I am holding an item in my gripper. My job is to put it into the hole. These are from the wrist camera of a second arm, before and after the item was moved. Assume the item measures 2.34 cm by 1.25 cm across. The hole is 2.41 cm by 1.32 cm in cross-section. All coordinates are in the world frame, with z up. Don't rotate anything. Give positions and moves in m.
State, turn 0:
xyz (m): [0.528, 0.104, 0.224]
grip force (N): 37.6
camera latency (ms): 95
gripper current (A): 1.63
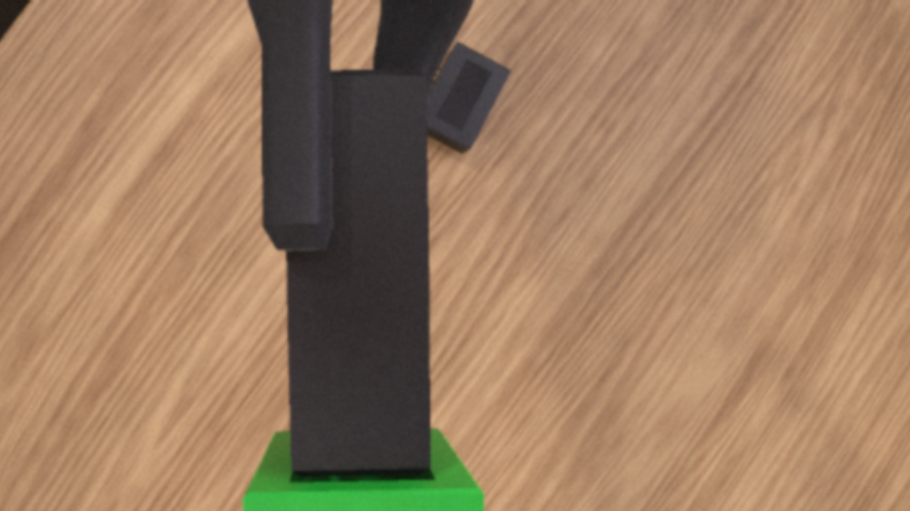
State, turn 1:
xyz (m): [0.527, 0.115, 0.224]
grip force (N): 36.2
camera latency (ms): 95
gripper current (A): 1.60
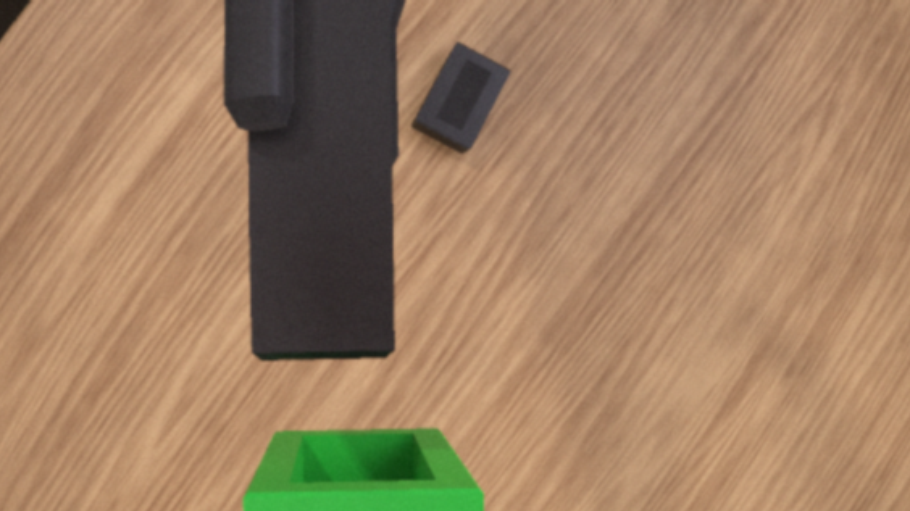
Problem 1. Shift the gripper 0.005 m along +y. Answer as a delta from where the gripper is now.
[0.000, 0.005, 0.000]
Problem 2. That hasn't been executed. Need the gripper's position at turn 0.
[0.528, 0.104, 0.224]
